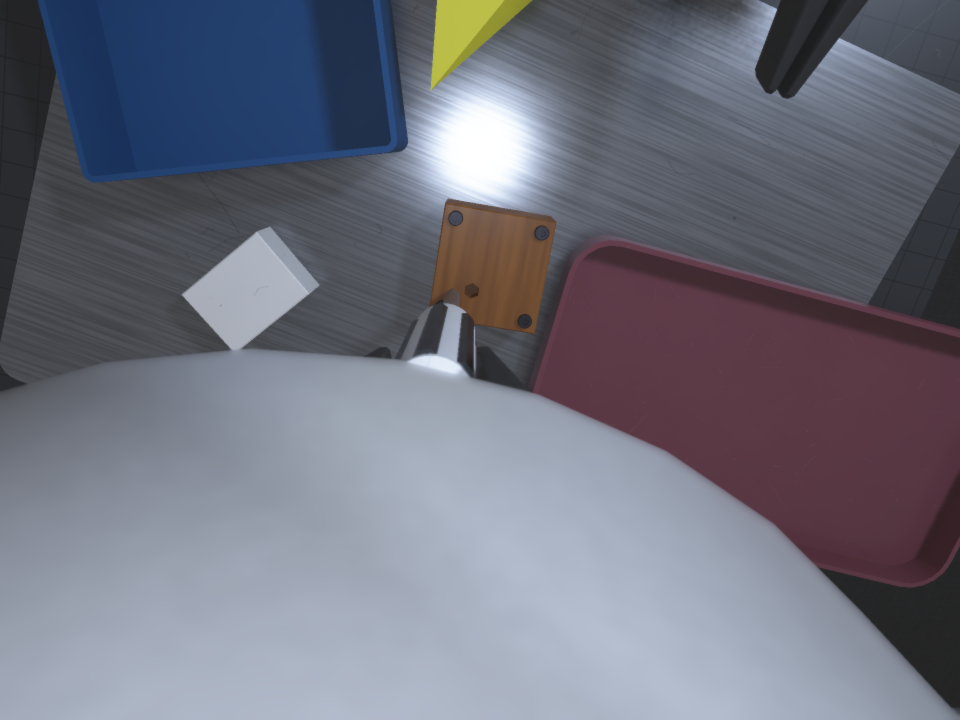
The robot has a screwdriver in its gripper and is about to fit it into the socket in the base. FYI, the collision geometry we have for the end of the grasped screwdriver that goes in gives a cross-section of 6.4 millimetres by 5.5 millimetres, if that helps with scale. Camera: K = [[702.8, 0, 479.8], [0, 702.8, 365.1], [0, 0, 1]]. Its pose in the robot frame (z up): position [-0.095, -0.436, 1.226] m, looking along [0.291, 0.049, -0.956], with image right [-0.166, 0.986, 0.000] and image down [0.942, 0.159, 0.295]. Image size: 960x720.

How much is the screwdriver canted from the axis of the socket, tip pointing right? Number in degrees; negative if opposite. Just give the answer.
-1
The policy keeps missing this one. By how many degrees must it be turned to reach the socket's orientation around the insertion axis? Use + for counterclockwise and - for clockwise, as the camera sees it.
-10°
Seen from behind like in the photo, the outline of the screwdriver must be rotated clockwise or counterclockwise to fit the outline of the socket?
clockwise
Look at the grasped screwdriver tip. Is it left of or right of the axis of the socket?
left
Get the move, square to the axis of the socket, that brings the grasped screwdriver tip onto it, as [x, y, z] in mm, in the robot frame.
[-2.5, 7.8, 0.0]
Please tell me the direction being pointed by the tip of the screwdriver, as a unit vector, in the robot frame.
[0.06, 0.00, -1.00]
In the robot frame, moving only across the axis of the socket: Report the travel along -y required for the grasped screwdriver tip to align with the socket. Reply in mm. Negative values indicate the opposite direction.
-7.8
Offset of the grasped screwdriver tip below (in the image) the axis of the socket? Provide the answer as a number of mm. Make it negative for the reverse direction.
1.2
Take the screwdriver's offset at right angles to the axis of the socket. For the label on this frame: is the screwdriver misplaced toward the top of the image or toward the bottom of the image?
Bottom
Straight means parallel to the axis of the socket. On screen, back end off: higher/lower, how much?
Higher, 4°
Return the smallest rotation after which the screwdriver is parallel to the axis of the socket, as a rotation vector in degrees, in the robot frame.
[0, 4, 0]
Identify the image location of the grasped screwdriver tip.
x=452, y=295
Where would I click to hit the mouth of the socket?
x=471, y=290
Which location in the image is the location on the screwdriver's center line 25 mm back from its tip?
x=450, y=303
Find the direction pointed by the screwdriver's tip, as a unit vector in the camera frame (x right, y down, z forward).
[-0.01, -0.24, 0.97]
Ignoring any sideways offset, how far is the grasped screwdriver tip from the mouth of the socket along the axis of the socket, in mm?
Unclear from nearly end-on: about 0 to 17 mm. A side view would settle it.
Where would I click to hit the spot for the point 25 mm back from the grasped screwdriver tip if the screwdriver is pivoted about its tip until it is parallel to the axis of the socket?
x=450, y=307
